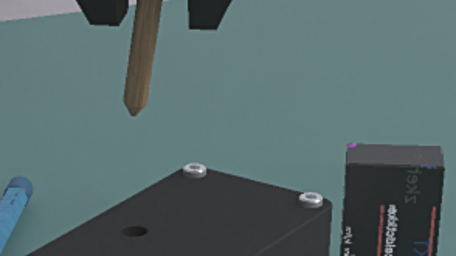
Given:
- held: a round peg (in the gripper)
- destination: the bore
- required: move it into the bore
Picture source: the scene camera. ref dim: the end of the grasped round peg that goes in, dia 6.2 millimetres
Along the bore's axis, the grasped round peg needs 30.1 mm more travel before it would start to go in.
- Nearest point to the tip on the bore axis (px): [134, 119]
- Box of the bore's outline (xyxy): [120, 225, 147, 236]
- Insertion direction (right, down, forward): [0.04, 0.87, 0.50]
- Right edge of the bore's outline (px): [147, 230]
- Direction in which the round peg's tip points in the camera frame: [-0.07, 0.80, 0.60]
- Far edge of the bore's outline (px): [133, 225]
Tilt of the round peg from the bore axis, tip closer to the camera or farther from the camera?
Farther
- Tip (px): [133, 114]
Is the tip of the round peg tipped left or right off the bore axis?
Left
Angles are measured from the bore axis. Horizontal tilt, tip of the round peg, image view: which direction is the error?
Left
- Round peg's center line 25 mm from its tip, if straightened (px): [134, 17]
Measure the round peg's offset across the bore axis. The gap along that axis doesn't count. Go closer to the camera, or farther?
Closer.
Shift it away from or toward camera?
Toward
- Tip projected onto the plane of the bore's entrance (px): [132, 225]
